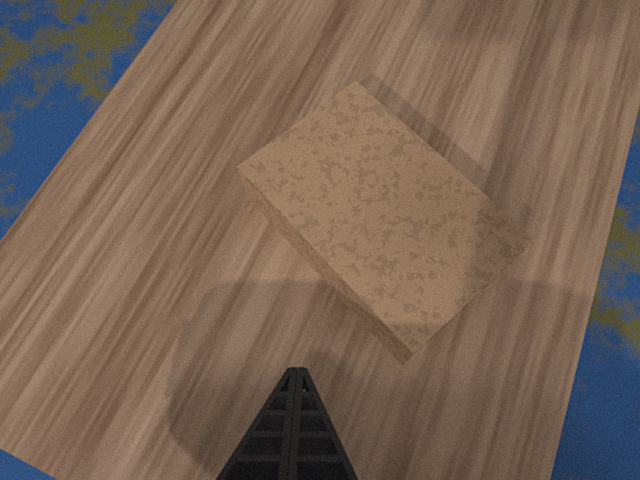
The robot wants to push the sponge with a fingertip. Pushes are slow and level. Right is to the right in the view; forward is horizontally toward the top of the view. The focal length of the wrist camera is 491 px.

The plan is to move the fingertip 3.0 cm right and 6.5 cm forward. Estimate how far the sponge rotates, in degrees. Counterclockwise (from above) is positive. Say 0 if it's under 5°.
0

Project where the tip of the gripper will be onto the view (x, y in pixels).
[379, 196]

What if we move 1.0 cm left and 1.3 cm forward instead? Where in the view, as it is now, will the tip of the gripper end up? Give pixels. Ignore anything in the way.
[270, 333]
